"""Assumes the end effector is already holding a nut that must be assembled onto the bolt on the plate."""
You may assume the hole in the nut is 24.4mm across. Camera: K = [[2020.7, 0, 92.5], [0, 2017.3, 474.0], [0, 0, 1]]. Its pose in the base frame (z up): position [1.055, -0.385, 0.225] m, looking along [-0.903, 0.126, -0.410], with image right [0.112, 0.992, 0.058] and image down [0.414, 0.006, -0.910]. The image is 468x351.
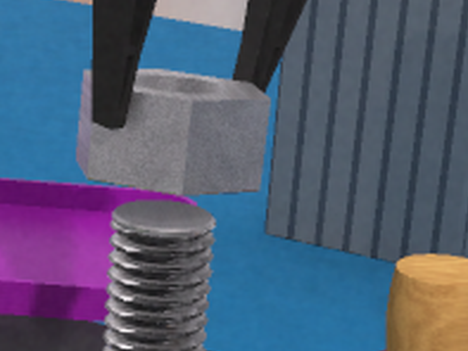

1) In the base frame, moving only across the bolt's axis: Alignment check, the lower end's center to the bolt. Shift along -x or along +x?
+x
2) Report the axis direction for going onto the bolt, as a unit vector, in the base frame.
[0.00, 0.00, -1.00]
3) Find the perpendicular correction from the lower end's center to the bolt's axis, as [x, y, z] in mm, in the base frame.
[3.9, -0.5, 0.0]
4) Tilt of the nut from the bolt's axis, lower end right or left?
Left
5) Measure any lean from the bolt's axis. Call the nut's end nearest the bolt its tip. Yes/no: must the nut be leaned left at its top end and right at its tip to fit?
yes
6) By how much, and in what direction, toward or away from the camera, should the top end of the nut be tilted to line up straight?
5.1° toward the camera
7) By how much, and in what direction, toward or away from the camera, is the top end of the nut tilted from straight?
5.1° away from the camera
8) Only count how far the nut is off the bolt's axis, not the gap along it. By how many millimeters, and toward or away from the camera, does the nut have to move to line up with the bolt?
3.9 mm toward the camera.
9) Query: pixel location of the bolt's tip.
[163, 214]
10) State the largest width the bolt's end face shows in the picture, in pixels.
97 px
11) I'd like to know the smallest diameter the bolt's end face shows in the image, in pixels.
28 px
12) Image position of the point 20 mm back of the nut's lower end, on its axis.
[175, 86]
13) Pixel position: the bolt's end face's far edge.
[164, 200]
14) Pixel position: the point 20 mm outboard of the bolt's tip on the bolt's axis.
[170, 126]
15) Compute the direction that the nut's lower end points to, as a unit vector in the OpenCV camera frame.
[-0.09, 0.94, 0.33]
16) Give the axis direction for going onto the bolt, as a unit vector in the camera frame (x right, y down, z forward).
[-0.06, 0.91, 0.41]
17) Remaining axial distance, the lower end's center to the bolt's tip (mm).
7.7 mm
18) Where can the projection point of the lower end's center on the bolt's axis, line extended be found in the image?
[166, 180]
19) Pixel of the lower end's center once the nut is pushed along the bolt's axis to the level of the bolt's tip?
[163, 208]
